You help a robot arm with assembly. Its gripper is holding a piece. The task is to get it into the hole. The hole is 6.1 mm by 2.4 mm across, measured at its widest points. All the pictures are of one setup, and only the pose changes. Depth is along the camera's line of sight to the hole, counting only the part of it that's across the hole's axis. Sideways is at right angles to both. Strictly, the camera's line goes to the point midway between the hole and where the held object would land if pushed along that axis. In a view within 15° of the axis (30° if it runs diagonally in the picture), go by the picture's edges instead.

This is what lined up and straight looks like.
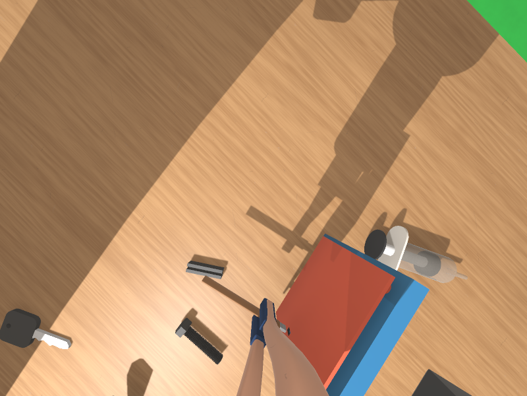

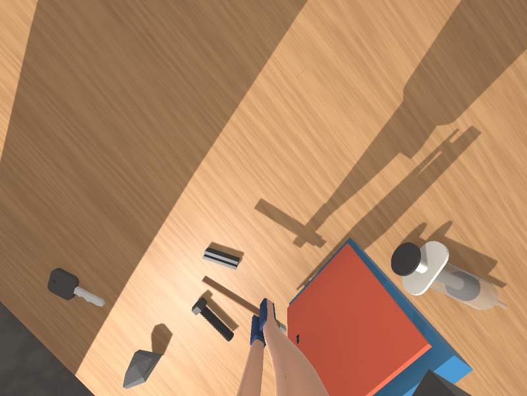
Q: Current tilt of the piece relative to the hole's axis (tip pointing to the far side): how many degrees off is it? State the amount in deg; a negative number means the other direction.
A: -3
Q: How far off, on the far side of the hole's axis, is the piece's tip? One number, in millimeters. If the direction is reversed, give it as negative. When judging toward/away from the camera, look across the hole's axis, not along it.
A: 0
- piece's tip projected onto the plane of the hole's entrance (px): (298, 338)

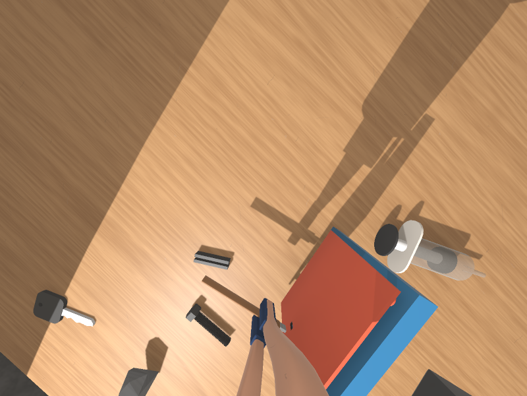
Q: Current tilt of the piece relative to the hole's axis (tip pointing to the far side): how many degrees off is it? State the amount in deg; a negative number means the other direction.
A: 0
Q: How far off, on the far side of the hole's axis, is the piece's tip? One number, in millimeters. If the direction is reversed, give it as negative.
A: -1
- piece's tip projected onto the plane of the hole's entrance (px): (289, 331)

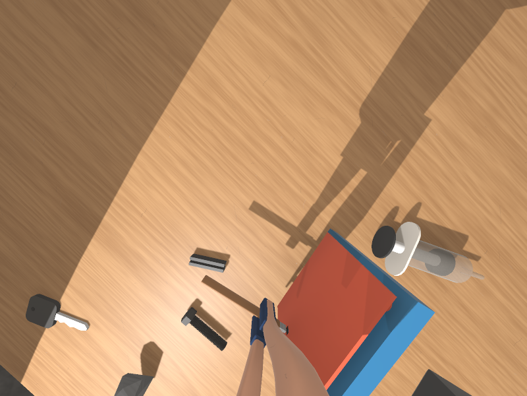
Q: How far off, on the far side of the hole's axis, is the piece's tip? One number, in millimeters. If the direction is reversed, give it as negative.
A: 0
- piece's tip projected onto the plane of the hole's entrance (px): (287, 330)

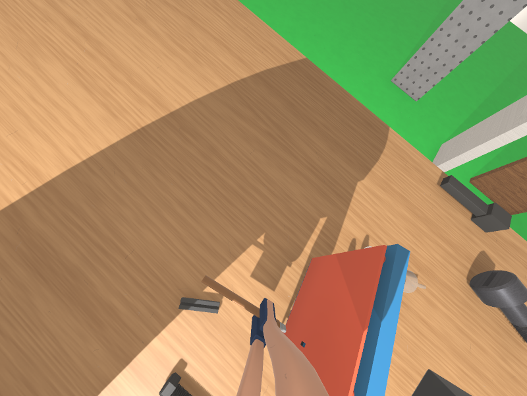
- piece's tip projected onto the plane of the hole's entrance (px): (304, 340)
